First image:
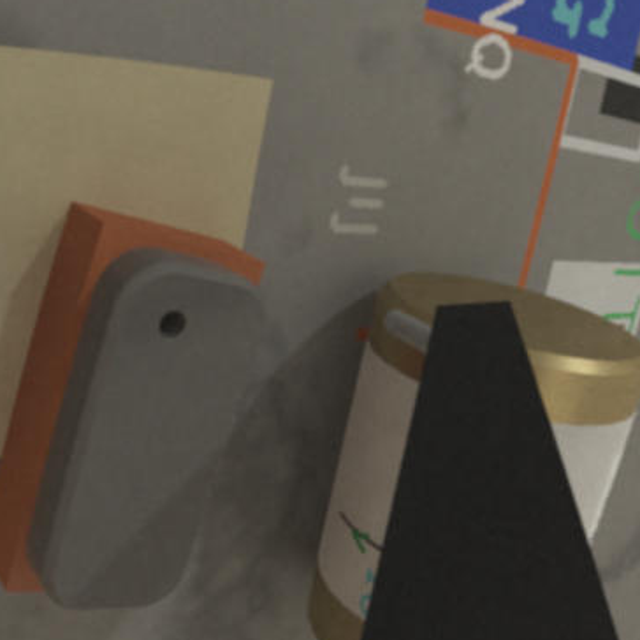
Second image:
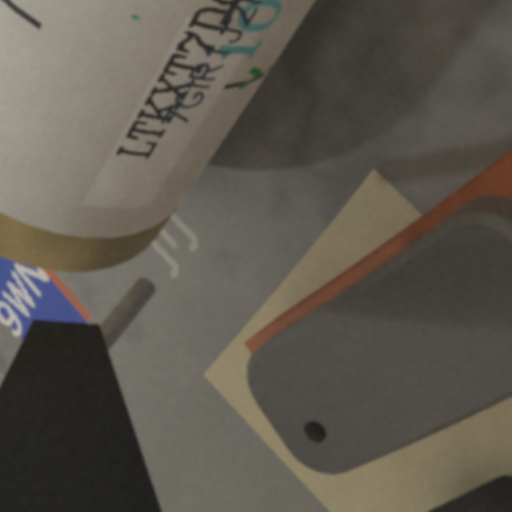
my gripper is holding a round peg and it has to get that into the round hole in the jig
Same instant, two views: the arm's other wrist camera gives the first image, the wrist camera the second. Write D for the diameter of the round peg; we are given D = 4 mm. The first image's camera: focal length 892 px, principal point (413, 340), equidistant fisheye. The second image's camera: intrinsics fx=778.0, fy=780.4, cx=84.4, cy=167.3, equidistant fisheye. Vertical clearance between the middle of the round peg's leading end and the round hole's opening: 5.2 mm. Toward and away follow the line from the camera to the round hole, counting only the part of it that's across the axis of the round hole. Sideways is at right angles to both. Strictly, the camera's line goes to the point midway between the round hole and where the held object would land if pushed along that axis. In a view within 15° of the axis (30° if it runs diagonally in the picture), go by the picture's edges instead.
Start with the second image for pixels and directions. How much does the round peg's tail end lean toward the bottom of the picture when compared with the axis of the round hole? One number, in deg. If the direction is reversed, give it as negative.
15.7
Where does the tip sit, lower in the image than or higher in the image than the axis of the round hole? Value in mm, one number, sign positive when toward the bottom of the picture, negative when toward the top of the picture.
-39.7
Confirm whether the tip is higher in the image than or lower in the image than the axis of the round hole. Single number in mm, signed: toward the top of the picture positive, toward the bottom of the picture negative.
39.7
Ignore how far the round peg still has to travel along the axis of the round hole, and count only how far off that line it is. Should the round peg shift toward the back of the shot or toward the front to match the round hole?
Toward the front
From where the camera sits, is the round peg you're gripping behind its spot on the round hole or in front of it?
Behind
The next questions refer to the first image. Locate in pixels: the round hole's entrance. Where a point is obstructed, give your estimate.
(172, 325)
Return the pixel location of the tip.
(394, 321)
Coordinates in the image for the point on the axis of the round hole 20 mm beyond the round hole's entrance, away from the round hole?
(239, 376)
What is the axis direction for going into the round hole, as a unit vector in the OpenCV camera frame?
[-0.65, -0.35, 0.67]
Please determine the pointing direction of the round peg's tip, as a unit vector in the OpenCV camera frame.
[-0.46, -0.26, 0.85]
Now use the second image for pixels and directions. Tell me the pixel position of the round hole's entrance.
(314, 432)
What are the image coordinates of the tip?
(146, 286)
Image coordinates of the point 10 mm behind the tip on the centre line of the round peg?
(118, 320)
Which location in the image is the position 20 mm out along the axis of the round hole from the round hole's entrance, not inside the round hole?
(252, 494)
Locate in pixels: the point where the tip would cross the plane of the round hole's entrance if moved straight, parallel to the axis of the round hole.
(163, 276)
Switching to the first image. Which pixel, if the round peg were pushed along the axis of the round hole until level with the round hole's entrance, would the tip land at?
(375, 311)
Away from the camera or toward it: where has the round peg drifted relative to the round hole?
Away from it
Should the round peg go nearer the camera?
Yes
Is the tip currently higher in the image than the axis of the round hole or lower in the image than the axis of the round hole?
higher
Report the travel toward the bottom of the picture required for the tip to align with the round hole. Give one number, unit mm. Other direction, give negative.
19.3
